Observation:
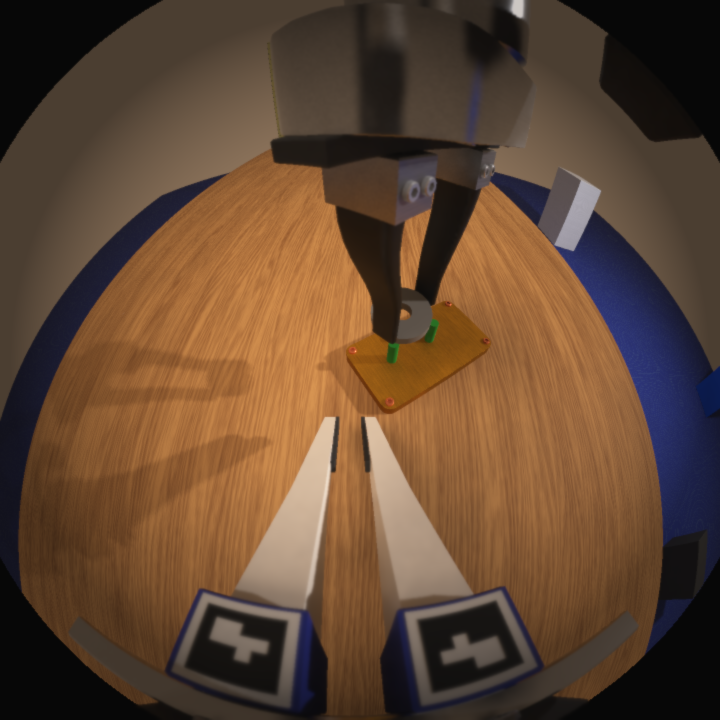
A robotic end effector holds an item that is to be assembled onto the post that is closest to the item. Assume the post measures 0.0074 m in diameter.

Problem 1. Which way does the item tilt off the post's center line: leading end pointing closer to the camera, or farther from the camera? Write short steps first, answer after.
If it were straight, the item would be seen about 44° from end-on
It's seen about 32° from end-on
Its rear end leans 44 - 32 = 12° closer to the camera, so its leading end points farther from the camera
So: farther
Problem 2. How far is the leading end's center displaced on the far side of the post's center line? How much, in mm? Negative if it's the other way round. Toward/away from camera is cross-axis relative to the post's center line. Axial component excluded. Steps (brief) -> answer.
Leading end at (400,317), post at (394,343)
Gap along the axis ≈ 35.6 mm
Pushed straight on, it lands at (394,355)
Its miss has a component of 11.7 px closer to the camera
Scale that way ≈ 1.24 px/mm
Offset = 11.7 / 1.24 = 9.4 mm
So: -9.4
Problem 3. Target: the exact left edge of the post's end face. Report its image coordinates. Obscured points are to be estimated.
(388,342)
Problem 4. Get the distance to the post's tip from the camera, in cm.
17.0 cm
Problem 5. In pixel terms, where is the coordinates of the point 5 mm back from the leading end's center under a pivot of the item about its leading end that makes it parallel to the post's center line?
(401,310)
